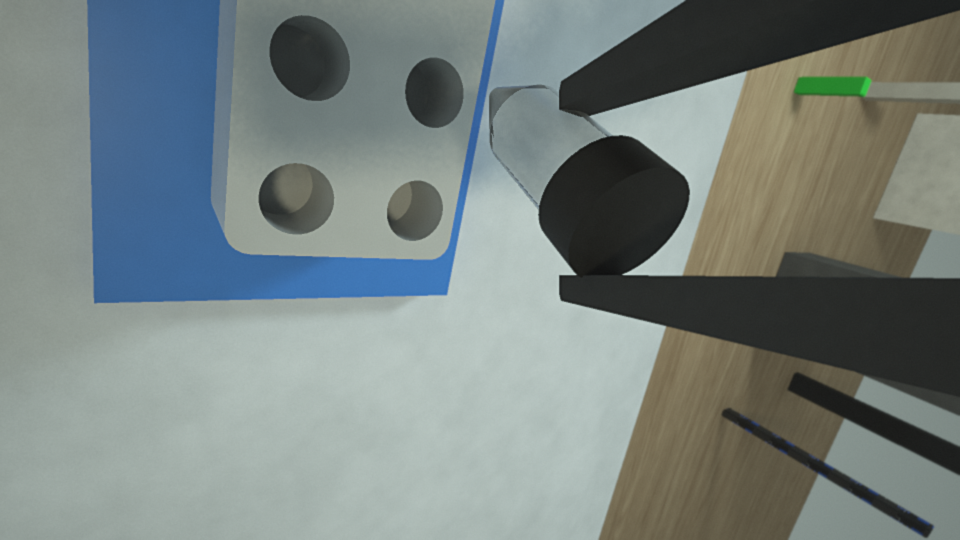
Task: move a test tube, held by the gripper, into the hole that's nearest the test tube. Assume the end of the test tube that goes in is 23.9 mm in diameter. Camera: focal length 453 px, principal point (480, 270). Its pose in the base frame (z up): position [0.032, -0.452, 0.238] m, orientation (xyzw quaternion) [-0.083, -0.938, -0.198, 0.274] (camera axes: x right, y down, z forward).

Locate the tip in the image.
(497, 96)
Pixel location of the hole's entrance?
(435, 93)
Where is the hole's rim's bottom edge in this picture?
(434, 128)
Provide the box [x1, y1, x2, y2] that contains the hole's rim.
[405, 57, 463, 127]
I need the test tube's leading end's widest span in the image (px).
21
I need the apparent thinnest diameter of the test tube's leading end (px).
17
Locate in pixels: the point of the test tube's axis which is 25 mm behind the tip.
(535, 134)
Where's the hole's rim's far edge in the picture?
(463, 95)
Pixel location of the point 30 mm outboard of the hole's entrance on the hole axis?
(479, 96)
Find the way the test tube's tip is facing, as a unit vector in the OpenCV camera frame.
[-0.38, -0.66, 0.65]
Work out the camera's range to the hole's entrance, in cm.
18.2 cm
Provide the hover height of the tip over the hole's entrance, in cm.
4.04
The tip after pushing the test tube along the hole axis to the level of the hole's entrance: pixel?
(435, 93)
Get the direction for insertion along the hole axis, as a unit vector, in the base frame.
[0.00, 0.00, -1.00]
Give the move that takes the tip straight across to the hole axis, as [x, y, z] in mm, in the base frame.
[-0.1, 0.1, 0.0]
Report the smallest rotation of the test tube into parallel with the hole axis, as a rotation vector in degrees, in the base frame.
[20, -10, 0]
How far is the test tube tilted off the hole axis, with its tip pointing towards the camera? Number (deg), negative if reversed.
-8
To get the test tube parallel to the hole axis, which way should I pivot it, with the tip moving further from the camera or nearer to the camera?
nearer
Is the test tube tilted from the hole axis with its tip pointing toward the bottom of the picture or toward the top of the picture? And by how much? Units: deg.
21° up
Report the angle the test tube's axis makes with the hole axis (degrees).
22
